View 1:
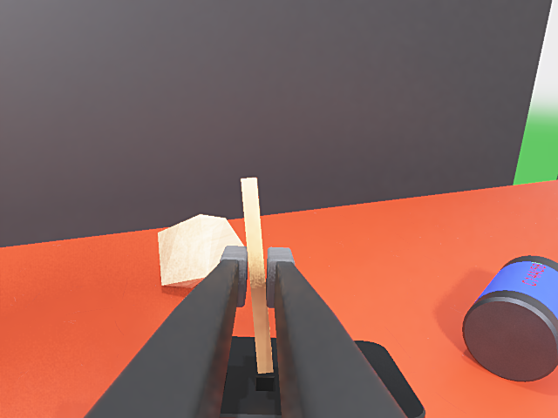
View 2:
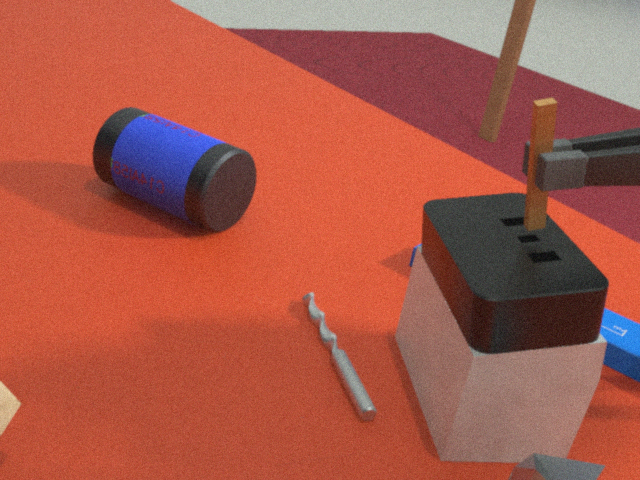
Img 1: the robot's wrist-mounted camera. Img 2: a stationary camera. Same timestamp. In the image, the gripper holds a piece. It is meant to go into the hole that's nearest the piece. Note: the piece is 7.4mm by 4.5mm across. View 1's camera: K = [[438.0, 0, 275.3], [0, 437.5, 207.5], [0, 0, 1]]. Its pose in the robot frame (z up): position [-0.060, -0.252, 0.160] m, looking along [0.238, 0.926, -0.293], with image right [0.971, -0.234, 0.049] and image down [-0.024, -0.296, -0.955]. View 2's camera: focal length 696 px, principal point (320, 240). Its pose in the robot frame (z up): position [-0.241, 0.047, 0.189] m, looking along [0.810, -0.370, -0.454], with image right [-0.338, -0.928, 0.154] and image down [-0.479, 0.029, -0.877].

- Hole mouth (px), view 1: (265, 383)
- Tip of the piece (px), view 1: (265, 368)
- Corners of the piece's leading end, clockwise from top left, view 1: (258, 364), (272, 362), (273, 372), (258, 373)
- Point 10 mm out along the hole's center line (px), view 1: (266, 351)
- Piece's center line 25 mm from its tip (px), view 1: (258, 285)
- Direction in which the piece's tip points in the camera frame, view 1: [0.09, 1.00, 0.01]
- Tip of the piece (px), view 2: (534, 226)
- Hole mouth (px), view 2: (529, 238)
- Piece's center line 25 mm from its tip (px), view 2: (538, 175)
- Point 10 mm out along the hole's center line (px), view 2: (531, 217)
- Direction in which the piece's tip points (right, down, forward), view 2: [0.11, 0.80, 0.60]
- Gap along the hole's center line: 6 mm
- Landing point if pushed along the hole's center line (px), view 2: (532, 238)
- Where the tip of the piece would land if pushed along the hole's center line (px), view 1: (264, 386)
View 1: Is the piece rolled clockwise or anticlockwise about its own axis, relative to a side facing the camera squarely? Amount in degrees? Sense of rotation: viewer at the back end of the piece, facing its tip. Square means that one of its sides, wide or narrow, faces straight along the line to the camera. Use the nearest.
2 degrees clockwise
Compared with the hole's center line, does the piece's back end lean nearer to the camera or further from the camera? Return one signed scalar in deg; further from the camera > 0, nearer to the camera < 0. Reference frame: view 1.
5
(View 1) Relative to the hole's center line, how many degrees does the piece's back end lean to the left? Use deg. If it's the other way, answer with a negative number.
7
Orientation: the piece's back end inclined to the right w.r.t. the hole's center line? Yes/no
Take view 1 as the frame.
No
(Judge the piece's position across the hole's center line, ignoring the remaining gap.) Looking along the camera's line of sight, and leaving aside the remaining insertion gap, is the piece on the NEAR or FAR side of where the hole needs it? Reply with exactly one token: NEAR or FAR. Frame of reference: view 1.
NEAR
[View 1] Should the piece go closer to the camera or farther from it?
Farther
